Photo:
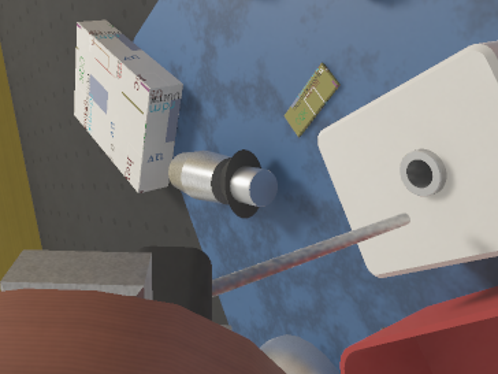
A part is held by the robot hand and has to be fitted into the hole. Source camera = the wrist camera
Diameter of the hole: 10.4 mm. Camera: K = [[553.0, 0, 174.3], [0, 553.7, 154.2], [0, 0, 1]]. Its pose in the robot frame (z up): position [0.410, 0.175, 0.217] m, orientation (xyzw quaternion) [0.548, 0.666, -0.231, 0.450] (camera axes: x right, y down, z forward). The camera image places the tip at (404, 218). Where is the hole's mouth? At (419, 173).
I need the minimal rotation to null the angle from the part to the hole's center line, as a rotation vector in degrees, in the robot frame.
[2, 2, 0]
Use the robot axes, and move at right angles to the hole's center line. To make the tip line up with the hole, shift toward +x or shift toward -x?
-x
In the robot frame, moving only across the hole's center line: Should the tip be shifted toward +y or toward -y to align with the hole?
-y
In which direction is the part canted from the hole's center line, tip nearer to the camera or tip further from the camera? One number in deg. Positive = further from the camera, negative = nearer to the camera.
2.8
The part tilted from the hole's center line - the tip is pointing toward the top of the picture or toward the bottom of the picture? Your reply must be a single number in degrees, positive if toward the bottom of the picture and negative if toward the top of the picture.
0.5
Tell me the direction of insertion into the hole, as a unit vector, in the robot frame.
[0.00, 0.00, -1.00]
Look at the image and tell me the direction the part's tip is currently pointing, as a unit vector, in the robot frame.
[0.04, -0.03, -1.00]
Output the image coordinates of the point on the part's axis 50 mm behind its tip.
(301, 256)
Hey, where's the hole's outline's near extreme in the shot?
(431, 169)
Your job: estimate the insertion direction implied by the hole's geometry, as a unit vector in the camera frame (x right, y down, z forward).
[0.85, -0.19, 0.49]
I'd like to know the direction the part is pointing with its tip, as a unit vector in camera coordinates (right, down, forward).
[0.83, -0.16, 0.53]
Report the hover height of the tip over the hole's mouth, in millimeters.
10.8 mm
